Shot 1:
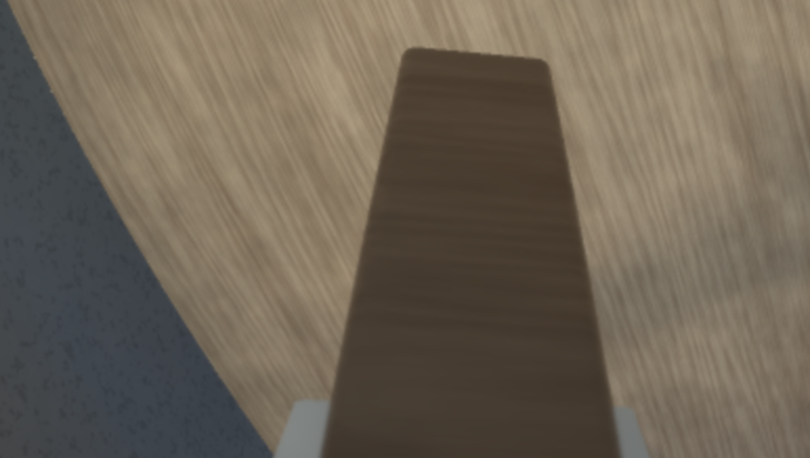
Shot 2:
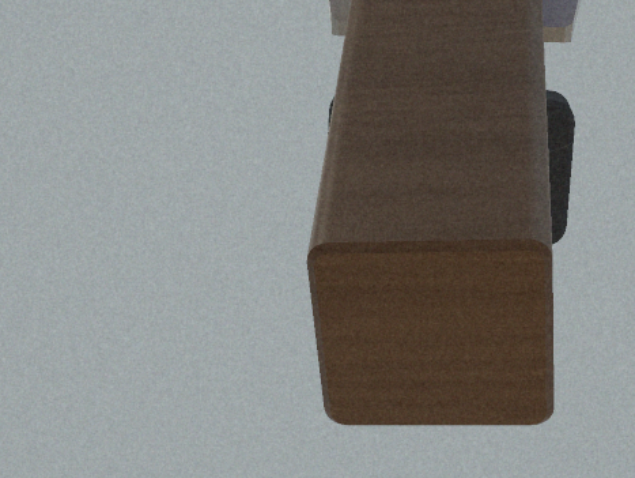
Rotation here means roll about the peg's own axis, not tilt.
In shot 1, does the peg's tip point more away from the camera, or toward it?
away

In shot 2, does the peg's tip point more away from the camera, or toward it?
toward

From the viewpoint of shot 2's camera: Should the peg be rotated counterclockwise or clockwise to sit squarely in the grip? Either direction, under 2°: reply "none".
clockwise
